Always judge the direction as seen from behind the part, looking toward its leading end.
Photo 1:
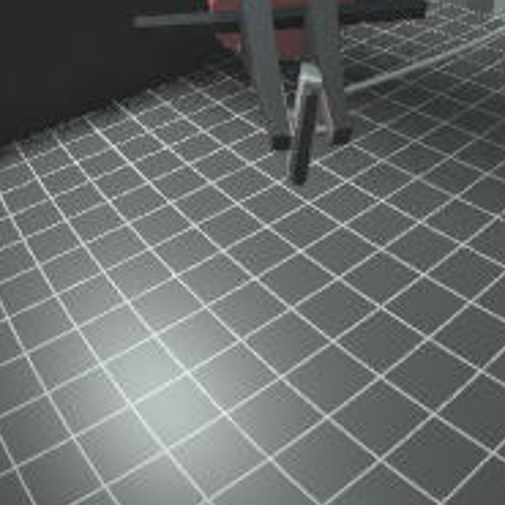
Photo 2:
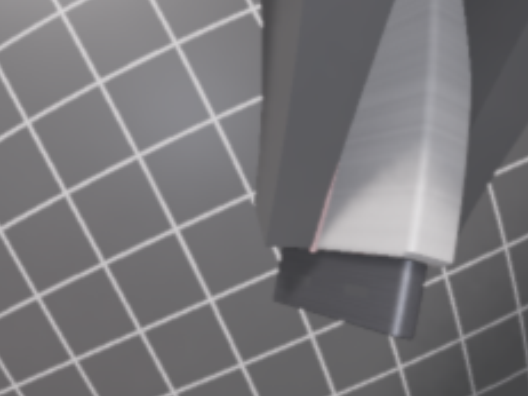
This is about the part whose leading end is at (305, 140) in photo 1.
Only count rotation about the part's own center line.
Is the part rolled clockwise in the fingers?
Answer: No
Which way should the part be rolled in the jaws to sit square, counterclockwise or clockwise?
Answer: Clockwise
